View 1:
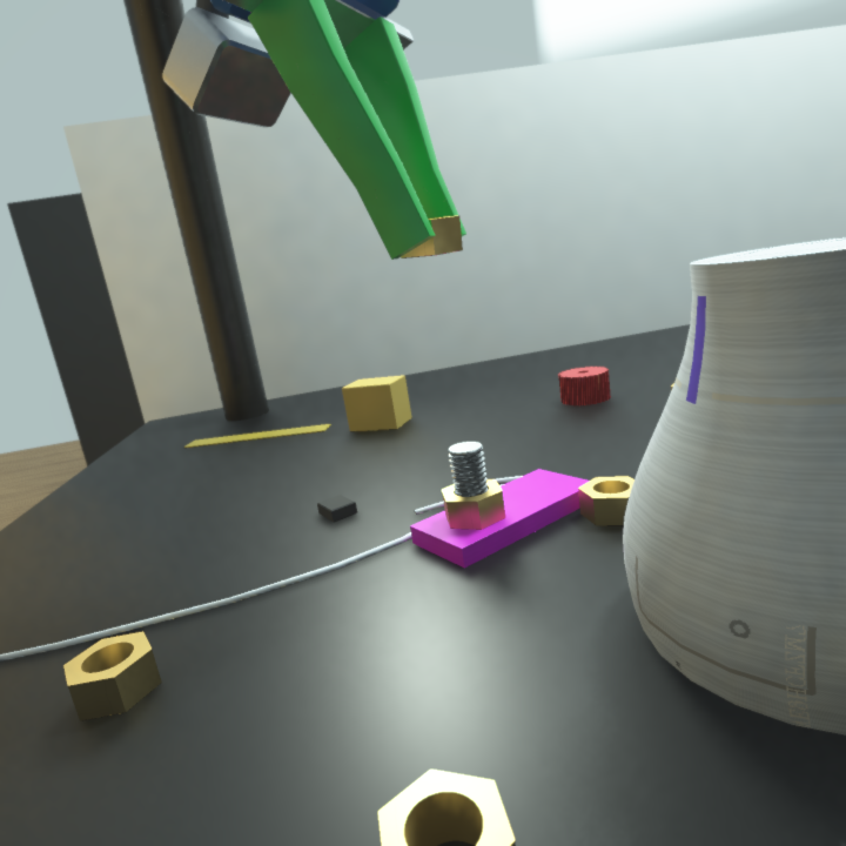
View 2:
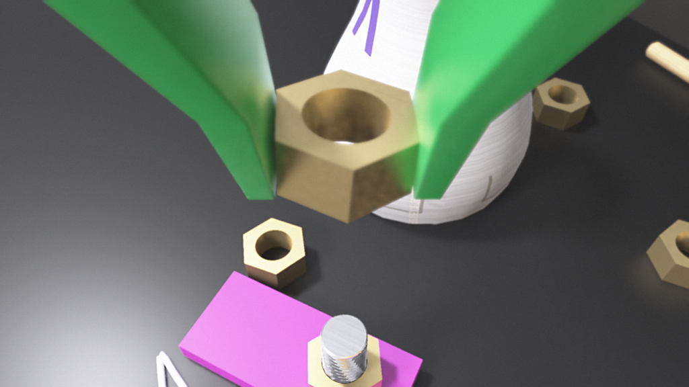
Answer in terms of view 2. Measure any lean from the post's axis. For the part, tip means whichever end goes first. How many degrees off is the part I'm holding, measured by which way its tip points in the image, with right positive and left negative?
-4°
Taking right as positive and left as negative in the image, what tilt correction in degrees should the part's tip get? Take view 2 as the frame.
4°
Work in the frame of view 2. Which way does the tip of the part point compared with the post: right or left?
Left
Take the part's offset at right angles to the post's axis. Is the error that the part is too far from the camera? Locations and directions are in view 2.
No
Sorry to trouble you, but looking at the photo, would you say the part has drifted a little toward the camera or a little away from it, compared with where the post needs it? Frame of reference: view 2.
toward
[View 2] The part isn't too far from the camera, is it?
No, it isn't.
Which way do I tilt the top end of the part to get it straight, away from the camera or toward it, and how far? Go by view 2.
Toward the camera, 4 degrees
